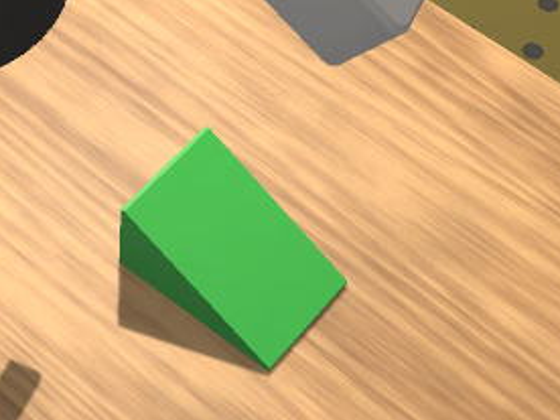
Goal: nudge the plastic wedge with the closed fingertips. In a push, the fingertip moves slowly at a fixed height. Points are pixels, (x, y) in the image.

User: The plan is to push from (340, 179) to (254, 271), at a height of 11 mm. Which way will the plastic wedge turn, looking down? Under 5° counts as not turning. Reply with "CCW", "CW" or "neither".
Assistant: CW
